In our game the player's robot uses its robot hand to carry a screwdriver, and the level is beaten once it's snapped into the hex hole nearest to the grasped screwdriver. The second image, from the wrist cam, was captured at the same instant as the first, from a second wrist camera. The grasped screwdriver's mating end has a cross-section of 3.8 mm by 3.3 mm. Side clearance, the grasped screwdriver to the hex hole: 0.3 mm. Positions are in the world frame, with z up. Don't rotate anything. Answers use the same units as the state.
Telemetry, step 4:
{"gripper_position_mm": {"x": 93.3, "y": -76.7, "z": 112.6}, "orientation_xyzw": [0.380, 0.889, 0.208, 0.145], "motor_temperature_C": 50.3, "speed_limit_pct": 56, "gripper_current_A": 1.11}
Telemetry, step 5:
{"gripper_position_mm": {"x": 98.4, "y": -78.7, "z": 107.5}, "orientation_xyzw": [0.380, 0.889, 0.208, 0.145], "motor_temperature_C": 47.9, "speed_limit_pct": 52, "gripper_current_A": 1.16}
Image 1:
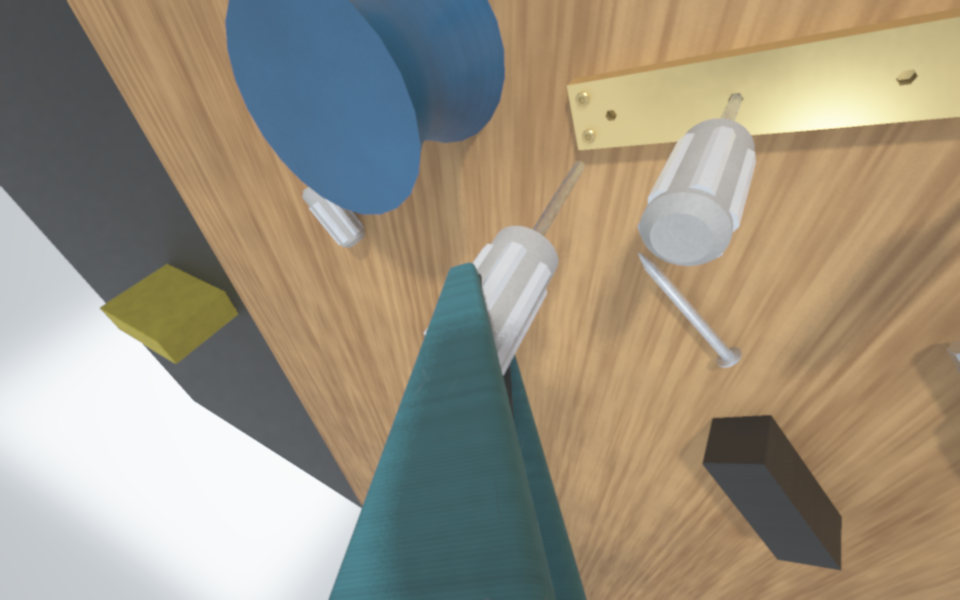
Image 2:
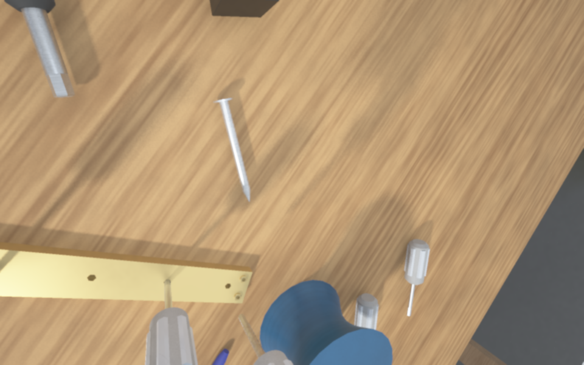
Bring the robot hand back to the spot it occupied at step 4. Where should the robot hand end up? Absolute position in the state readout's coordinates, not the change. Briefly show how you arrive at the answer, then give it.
Now at {"x": 98.4, "y": -78.7, "z": 107.5}
Move by {"x": -5.1, "y": 2.0, "z": 5.1}
x: 98.4 - 5.1 = 93.3
y: -78.7 + 2.0 = -76.7
z: 107.5 + 5.1 = 112.6
Answer: {"x": 93.3, "y": -76.7, "z": 112.6}

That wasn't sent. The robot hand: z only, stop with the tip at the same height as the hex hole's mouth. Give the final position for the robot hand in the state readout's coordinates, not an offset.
{"x": 98.4, "y": -78.7, "z": 71.8}
